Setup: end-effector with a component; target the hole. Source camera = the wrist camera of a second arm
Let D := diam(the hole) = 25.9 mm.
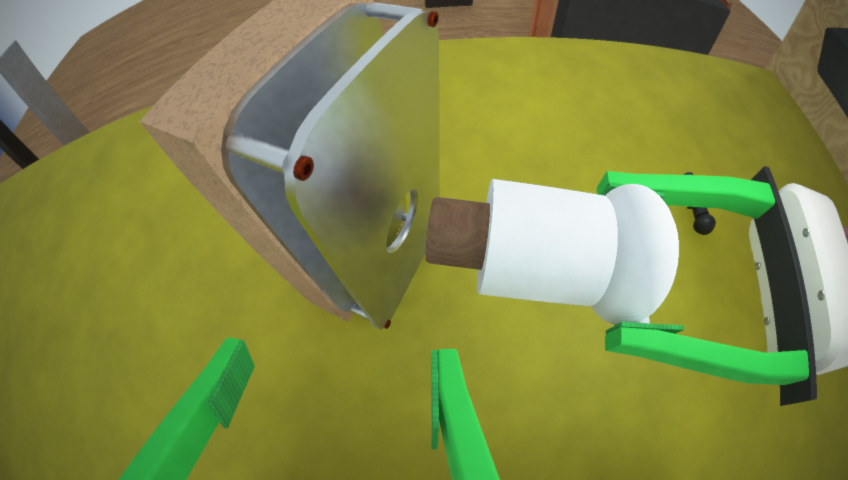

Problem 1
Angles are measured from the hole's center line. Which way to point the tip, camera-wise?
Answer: Away from the camera.
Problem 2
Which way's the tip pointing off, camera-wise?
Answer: Toward the camera.
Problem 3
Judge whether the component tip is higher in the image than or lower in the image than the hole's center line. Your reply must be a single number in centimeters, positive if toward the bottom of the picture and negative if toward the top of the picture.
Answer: -0.09
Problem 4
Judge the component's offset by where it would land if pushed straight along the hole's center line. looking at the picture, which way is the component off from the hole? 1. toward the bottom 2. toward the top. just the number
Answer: 2
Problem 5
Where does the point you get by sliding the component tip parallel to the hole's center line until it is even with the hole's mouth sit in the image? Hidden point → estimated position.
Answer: [400, 217]
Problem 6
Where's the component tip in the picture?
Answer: [430, 229]
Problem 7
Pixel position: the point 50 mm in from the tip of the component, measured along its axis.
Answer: [556, 245]
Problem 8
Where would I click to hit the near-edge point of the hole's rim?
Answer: [393, 217]
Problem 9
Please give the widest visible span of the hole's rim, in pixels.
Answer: 63 px
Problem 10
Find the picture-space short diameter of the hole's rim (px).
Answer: 19 px
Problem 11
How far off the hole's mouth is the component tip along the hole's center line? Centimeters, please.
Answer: 1.29 cm
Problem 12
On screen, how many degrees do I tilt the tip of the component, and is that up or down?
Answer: 15°, up
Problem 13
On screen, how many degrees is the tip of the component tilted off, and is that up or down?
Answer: 15°, down
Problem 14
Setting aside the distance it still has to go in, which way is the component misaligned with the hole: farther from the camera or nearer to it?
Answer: Nearer
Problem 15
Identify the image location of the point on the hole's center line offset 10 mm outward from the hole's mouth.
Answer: [425, 230]
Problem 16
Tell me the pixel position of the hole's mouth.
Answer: [403, 221]
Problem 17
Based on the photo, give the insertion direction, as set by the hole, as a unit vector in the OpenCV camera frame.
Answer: [-0.90, -0.37, 0.22]
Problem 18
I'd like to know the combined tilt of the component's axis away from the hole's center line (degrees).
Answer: 17 degrees
